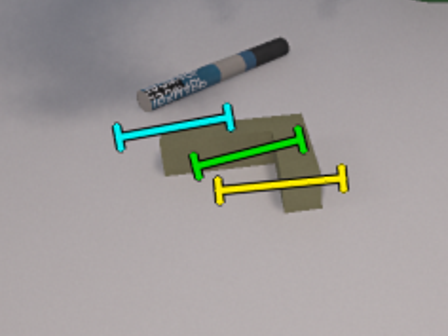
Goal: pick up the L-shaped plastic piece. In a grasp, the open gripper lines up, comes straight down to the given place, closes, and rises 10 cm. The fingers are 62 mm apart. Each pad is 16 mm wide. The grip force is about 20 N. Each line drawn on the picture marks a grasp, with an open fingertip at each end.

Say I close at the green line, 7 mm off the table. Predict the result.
A finger hits the L-shaped plastic piece on the way in.
